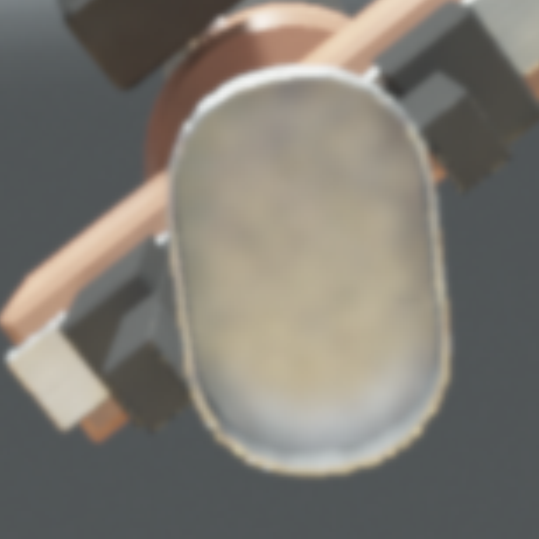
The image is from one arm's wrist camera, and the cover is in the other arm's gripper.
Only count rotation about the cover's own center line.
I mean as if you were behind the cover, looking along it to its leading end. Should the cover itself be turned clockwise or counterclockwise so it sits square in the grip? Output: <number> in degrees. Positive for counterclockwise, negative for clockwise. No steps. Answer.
-31

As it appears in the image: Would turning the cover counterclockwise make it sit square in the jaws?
yes
